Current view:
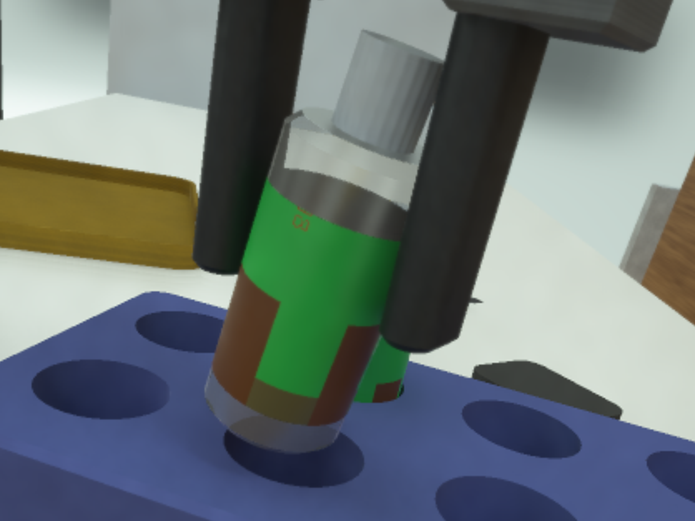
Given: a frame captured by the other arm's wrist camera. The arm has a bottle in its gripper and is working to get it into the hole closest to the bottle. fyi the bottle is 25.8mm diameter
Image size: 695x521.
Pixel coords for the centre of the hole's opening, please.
(294, 448)
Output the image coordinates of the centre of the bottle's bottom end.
(269, 416)
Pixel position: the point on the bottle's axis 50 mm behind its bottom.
(370, 141)
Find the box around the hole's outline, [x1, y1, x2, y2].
[223, 414, 364, 487]
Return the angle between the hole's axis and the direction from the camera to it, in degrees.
62°
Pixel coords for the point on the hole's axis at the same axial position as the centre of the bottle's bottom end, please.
(301, 415)
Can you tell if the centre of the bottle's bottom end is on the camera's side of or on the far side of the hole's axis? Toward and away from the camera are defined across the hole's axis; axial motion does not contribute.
camera's side
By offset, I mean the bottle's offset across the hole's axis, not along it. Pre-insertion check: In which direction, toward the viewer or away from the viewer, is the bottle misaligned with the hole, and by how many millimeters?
Toward the viewer, 2.9 mm
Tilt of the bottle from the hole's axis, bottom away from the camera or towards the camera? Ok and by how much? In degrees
away, 5°
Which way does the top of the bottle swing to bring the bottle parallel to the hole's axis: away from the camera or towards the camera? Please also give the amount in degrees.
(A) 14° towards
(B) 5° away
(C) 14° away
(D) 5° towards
B
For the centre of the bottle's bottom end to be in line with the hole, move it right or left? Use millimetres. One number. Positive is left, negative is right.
-5.7
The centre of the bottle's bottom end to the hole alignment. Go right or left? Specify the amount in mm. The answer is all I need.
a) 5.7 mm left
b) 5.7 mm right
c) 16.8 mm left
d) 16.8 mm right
b
